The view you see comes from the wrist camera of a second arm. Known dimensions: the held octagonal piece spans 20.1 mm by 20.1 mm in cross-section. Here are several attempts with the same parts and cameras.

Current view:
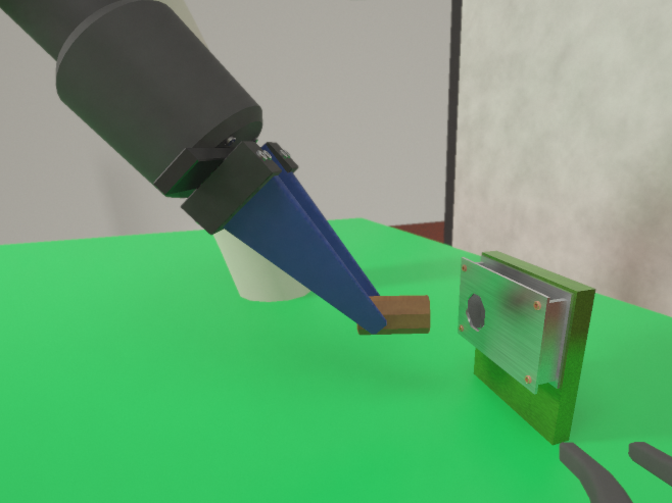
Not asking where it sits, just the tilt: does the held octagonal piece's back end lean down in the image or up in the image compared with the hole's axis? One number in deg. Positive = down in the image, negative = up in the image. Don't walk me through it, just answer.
-7
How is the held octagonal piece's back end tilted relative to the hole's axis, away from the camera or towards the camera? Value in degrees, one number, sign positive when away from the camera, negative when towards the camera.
19
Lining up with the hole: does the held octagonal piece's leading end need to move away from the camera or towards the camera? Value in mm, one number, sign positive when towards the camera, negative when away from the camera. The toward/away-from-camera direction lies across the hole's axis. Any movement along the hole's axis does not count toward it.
2
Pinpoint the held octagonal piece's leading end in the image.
(429, 314)
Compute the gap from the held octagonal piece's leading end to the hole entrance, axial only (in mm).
28 mm

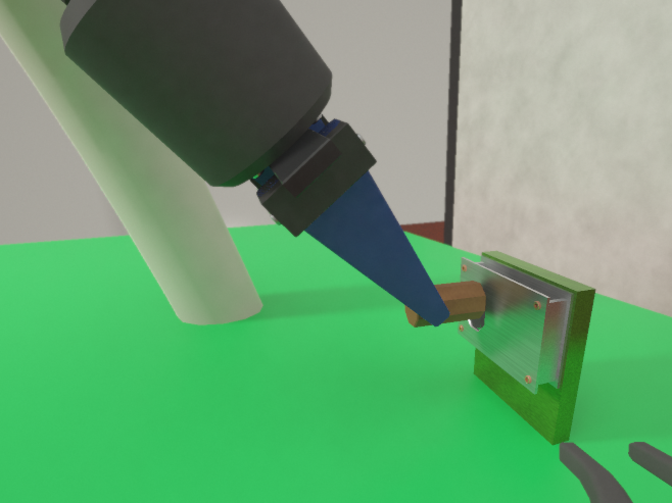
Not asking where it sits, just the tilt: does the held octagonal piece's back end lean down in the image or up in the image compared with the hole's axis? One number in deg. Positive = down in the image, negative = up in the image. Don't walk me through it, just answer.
-1
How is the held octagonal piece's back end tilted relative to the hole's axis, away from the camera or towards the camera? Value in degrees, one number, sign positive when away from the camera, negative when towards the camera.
2
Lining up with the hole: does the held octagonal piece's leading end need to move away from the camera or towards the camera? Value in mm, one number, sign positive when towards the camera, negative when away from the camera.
-10
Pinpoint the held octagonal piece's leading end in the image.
(477, 299)
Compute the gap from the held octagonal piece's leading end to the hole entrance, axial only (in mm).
3 mm

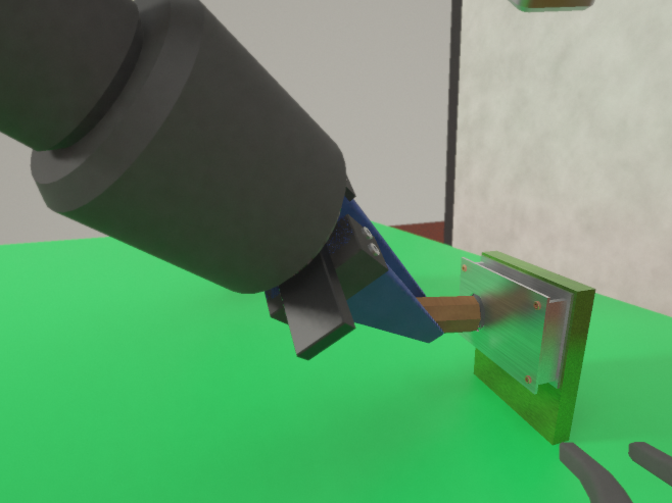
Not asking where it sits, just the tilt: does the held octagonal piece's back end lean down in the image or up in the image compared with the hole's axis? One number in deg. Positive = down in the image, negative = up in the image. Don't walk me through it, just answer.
-5
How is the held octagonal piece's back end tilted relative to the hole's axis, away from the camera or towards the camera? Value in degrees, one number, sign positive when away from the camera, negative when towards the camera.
2
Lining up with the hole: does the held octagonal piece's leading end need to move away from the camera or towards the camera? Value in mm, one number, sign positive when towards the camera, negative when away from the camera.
-2
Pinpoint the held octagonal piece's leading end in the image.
(472, 313)
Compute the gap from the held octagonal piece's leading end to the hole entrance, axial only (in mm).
3 mm
